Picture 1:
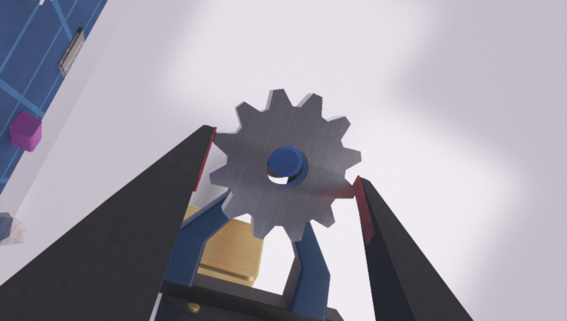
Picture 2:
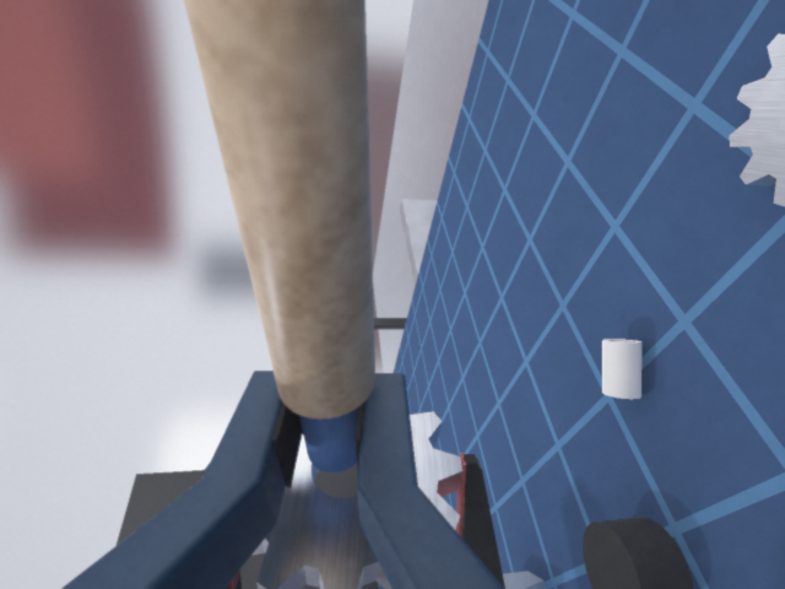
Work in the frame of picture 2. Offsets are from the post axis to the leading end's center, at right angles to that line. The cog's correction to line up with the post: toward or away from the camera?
Away
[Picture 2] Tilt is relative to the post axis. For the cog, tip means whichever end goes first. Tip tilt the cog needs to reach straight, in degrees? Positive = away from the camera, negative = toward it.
-2°
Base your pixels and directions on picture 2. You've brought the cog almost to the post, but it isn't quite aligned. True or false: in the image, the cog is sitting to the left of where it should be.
False
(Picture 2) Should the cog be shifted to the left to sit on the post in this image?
Yes
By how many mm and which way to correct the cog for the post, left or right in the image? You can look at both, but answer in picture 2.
1.3 mm left
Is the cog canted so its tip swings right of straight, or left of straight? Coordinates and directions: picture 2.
Right
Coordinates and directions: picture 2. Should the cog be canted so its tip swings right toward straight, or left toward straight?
Left
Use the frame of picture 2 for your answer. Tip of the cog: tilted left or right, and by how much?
Right by 4°
